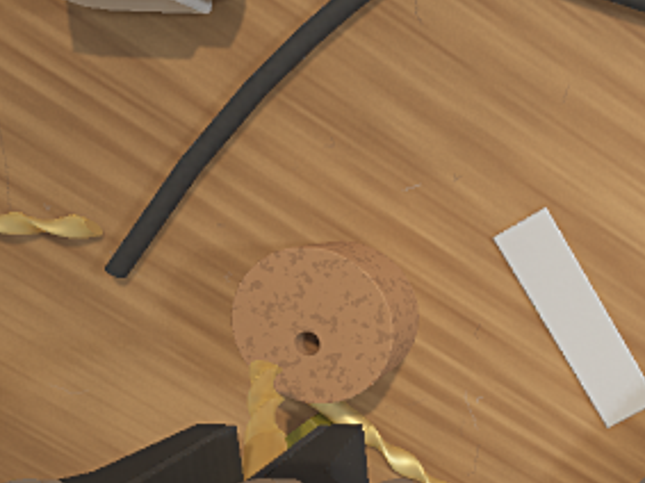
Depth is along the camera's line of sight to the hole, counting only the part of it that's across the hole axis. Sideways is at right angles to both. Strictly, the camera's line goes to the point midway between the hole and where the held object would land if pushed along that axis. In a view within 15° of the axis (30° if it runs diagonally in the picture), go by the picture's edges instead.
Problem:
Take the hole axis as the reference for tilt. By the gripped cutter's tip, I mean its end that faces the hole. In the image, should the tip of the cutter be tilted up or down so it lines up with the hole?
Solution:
down
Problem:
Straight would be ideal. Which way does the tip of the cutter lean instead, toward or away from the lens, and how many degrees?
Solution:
Away from the lens, 25°
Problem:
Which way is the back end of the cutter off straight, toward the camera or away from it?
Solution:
Toward the camera, by 25°.
